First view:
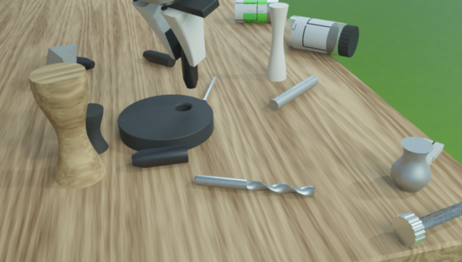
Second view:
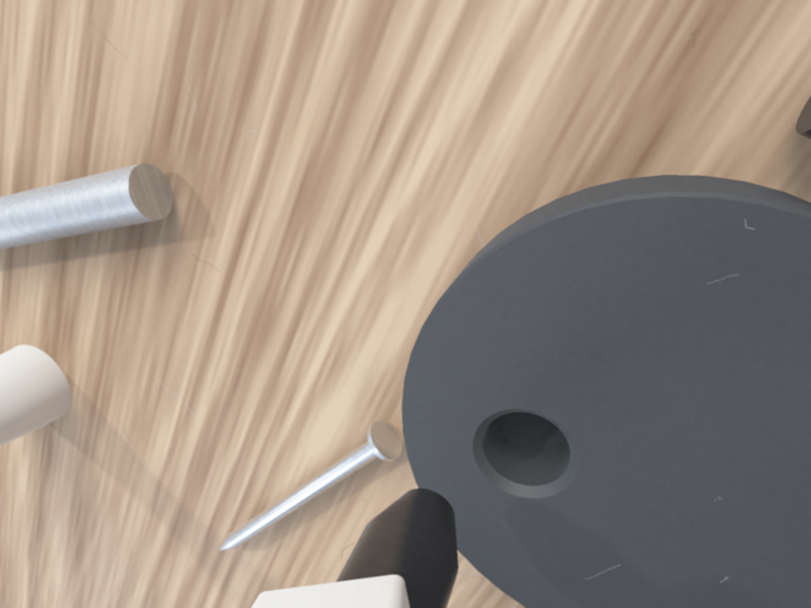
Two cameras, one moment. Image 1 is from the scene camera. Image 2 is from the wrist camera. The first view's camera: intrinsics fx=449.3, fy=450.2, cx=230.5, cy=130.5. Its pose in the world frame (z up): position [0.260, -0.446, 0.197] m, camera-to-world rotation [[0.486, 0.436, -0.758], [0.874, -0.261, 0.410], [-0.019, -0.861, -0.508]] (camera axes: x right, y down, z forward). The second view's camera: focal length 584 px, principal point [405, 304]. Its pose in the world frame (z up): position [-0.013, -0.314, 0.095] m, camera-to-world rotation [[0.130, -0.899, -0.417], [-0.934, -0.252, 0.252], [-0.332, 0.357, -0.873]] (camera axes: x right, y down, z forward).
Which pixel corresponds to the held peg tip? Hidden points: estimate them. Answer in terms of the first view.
[191, 86]
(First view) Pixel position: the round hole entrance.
[182, 106]
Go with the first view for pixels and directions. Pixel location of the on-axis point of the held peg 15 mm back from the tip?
[190, 71]
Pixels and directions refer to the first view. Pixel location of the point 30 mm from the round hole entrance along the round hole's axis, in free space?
[180, 75]
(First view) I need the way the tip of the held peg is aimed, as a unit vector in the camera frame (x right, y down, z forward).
[0.04, 0.87, 0.49]
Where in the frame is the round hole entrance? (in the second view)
[524, 454]
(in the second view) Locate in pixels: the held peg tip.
[427, 511]
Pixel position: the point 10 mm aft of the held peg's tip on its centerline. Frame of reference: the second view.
[405, 563]
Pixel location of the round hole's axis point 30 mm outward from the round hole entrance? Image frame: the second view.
[485, 601]
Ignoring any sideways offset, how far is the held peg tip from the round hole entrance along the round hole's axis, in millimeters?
14.9 mm
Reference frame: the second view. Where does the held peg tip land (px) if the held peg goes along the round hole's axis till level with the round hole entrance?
[453, 453]
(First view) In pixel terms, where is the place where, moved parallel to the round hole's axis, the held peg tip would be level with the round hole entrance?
[192, 102]
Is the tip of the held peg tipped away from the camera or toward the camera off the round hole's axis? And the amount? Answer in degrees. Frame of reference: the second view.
Toward, 2°
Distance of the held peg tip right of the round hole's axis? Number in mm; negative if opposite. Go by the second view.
-11.0
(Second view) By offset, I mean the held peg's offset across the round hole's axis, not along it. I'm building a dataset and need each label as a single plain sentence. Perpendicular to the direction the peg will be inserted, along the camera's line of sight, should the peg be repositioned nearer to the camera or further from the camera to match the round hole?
It should be repositioned nearer to the camera.
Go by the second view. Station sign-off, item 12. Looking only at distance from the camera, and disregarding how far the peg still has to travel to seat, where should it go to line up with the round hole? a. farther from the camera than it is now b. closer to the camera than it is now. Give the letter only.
b
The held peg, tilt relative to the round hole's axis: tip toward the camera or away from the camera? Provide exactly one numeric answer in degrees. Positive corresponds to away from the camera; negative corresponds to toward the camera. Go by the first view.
-1
